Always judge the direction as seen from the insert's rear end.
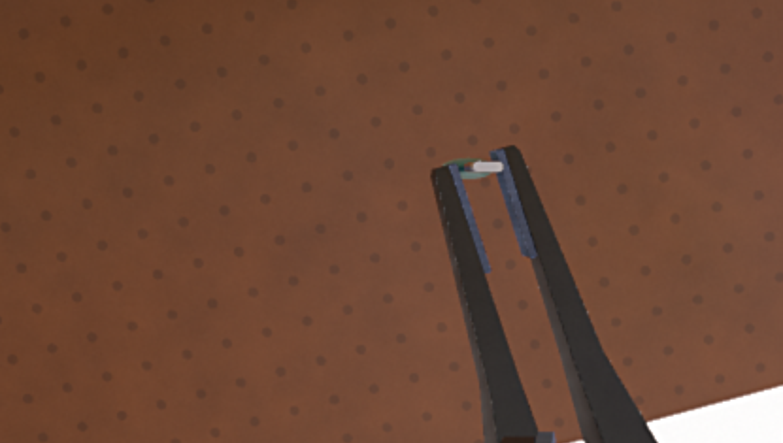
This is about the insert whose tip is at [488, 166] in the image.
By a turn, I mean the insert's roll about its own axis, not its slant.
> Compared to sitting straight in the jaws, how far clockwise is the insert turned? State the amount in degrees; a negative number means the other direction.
-18
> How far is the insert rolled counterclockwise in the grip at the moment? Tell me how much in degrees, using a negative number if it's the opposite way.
18
